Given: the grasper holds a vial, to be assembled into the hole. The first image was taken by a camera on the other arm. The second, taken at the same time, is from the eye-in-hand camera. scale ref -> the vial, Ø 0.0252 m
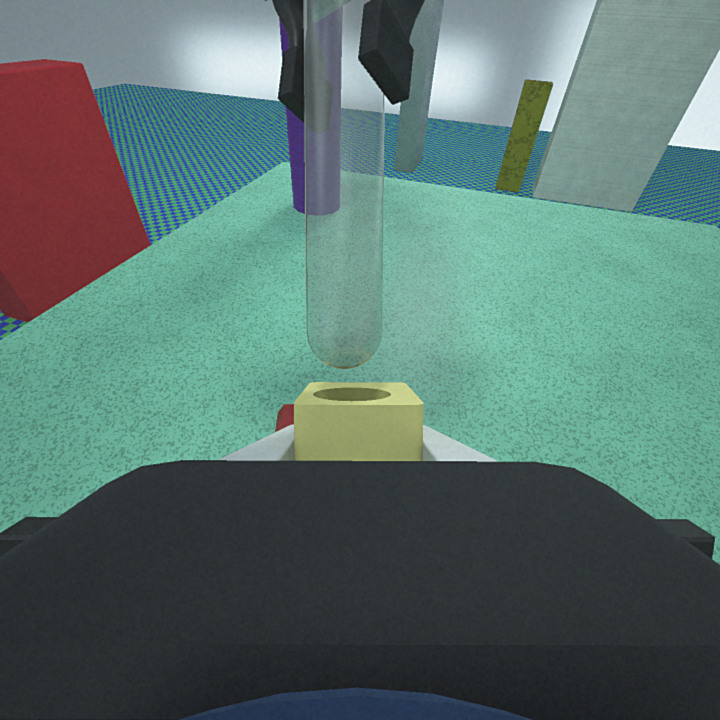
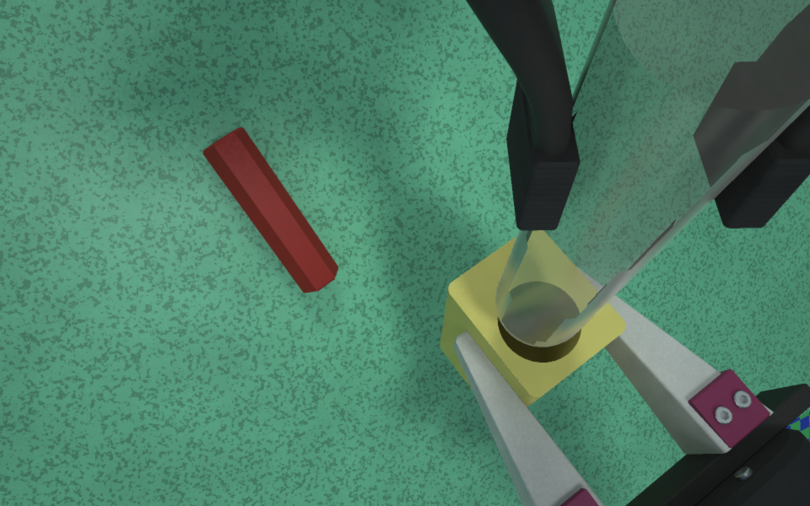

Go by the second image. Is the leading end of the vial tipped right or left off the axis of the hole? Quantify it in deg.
0°

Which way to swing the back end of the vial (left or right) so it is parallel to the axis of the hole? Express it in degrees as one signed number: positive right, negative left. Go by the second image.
0

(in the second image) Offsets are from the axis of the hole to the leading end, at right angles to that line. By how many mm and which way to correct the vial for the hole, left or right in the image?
3.4 mm right

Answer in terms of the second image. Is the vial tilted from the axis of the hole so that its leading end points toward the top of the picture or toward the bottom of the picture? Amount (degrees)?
0°
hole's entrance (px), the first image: [352, 393]
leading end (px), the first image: [344, 368]
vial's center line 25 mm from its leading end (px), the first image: [344, 292]
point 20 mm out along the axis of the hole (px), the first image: [352, 333]
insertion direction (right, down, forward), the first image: [0.00, 1.00, 0.09]
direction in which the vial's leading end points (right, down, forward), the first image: [0.00, 1.00, 0.09]
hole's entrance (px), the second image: [539, 320]
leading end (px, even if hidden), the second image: [533, 313]
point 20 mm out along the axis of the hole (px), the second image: [553, 302]
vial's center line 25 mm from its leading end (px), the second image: [550, 286]
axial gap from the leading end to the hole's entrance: 8.3 mm
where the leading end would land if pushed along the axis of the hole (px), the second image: [528, 320]
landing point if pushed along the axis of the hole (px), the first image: [344, 392]

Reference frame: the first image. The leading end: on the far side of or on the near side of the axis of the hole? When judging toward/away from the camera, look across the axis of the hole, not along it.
far side

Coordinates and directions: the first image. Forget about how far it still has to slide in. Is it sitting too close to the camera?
No
